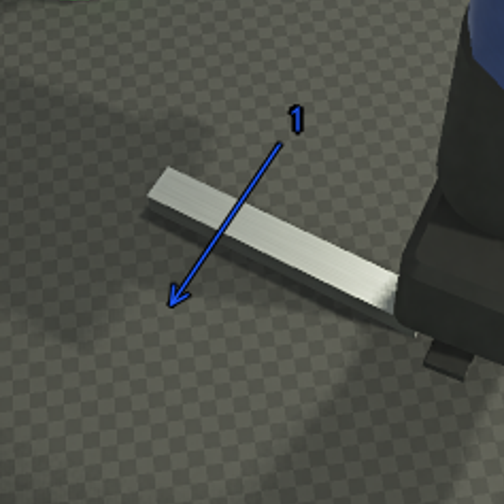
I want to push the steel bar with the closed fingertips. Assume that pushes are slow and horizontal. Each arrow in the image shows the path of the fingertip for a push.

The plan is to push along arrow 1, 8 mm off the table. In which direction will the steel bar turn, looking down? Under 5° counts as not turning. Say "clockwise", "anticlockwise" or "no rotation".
anticlockwise
